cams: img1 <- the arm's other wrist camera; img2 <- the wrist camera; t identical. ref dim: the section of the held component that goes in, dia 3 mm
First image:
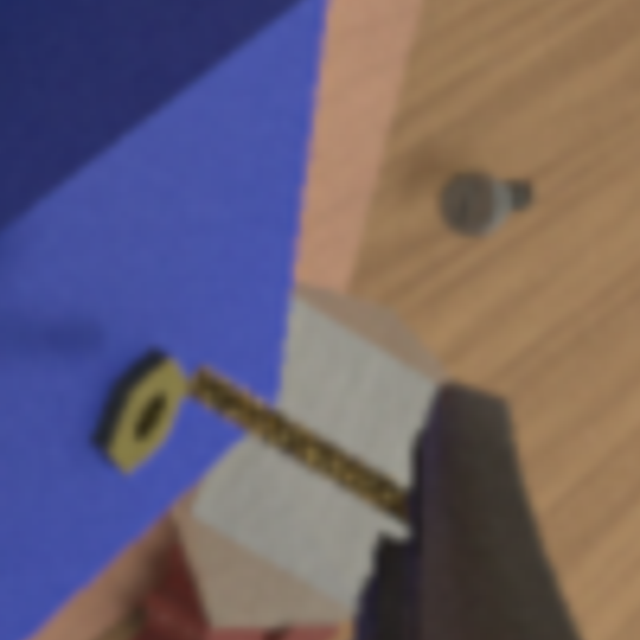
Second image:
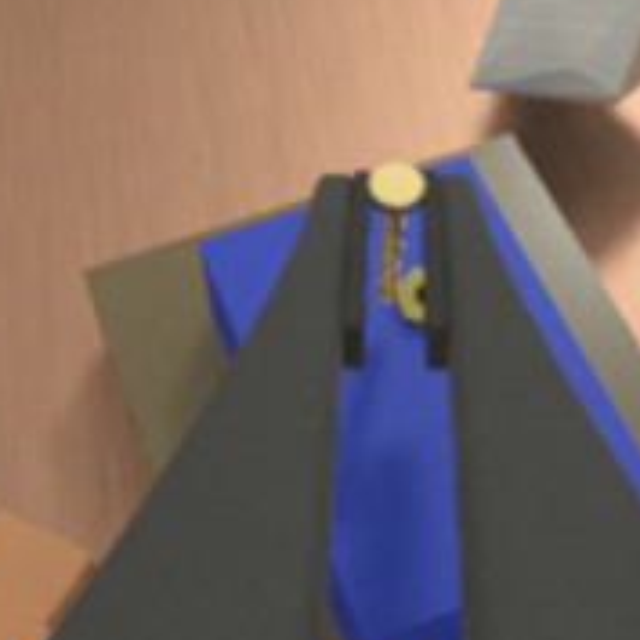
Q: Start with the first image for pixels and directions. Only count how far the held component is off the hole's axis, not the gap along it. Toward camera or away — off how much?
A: 5.4 mm toward the camera.
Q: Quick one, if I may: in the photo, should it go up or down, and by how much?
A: Down, 4.2 mm
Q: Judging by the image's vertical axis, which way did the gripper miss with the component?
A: Up
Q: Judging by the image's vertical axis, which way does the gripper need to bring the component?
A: Down
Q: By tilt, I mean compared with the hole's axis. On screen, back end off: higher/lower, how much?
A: Lower, 2°
